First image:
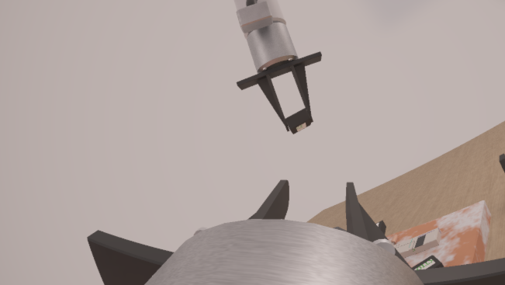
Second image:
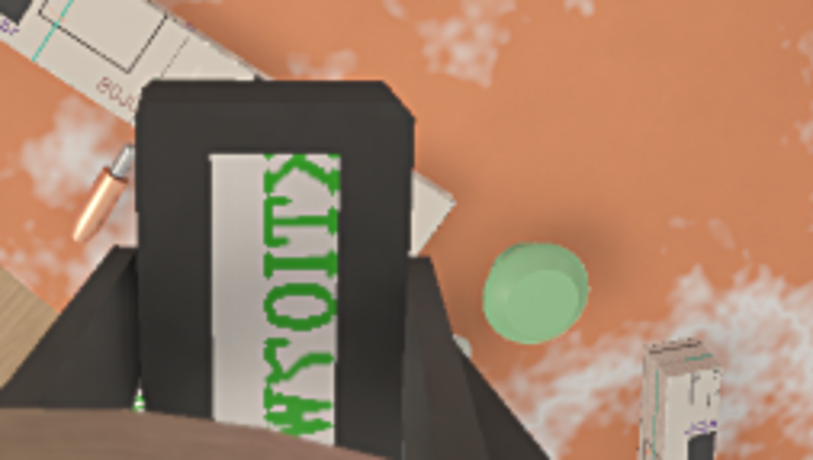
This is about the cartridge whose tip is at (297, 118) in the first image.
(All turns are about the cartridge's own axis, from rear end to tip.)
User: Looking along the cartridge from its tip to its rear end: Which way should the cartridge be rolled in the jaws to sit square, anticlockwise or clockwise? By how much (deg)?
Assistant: 8° clockwise
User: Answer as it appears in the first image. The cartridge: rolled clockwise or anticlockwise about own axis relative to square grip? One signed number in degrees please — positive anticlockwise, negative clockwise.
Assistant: 8
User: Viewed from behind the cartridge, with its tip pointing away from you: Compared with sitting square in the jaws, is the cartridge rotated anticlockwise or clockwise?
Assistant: clockwise
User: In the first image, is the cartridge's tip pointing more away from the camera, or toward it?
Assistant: toward
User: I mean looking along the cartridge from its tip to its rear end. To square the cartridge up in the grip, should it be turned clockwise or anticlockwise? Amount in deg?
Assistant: 8° clockwise
